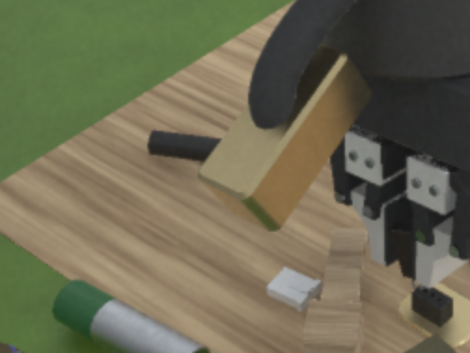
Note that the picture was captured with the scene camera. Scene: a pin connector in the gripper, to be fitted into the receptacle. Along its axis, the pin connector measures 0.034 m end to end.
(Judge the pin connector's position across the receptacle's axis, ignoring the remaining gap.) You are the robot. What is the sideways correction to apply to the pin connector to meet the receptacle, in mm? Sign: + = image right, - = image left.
+4.1 mm
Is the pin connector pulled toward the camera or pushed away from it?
pushed
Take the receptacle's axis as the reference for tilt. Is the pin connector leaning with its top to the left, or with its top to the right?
Top to the left
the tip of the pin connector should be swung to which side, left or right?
left
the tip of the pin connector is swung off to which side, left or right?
right
